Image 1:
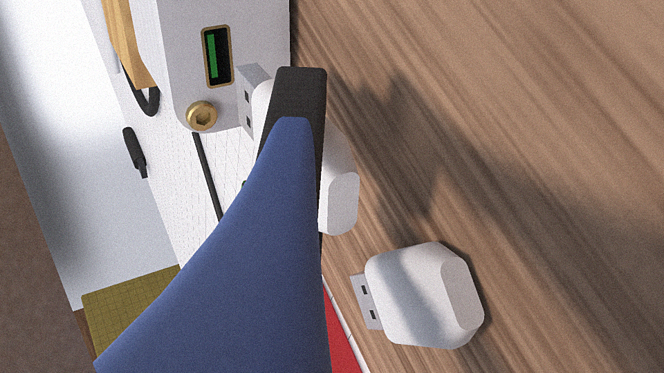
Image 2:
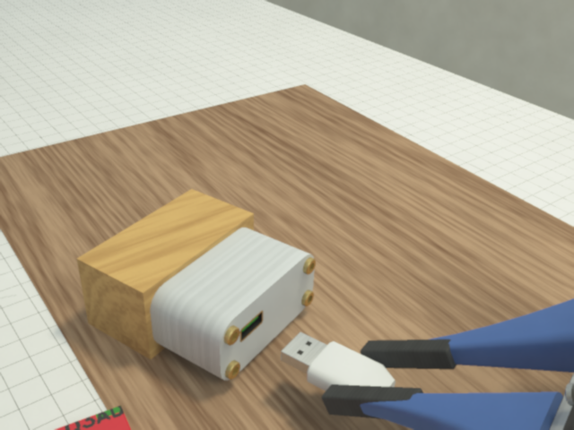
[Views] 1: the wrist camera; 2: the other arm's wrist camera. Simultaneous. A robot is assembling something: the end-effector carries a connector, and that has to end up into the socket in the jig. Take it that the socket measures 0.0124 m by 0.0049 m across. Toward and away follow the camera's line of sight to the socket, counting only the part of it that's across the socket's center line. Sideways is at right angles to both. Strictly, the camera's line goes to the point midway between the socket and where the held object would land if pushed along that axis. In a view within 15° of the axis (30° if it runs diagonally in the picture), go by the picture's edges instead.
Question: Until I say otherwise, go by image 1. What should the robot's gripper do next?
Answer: It's lined up and straight, so push it straight in.
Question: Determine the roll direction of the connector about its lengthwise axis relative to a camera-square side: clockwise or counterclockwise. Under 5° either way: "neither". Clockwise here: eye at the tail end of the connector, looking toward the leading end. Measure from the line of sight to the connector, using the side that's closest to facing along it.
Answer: Clockwise
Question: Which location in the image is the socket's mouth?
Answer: [218, 57]
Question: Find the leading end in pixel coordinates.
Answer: [247, 93]
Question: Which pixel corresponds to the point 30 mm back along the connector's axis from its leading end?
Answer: [320, 178]
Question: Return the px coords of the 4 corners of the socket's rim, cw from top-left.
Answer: [203, 30], [226, 26], [231, 81], [209, 86]
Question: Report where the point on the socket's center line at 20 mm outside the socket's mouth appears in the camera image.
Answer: [254, 99]
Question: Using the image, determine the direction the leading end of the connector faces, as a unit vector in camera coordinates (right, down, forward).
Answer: [-0.48, -0.55, 0.68]
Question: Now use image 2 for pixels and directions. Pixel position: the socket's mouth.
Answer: [251, 326]
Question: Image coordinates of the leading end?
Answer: [290, 345]
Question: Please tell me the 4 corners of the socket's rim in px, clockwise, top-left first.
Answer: [241, 330], [262, 311], [261, 321], [241, 341]
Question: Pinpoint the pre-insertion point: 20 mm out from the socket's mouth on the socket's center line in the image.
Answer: [298, 349]
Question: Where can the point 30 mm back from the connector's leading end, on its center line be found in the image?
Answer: [367, 384]
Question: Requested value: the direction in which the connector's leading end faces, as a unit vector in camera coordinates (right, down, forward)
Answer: [-0.82, -0.32, 0.47]
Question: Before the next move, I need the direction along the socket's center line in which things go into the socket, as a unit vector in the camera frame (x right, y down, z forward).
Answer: [-0.82, -0.32, 0.47]
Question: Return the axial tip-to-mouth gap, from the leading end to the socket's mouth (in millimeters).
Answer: 16.7 mm
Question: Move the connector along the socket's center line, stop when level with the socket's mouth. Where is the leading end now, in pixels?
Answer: [251, 326]
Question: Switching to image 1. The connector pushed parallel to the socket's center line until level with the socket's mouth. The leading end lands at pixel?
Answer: [218, 58]
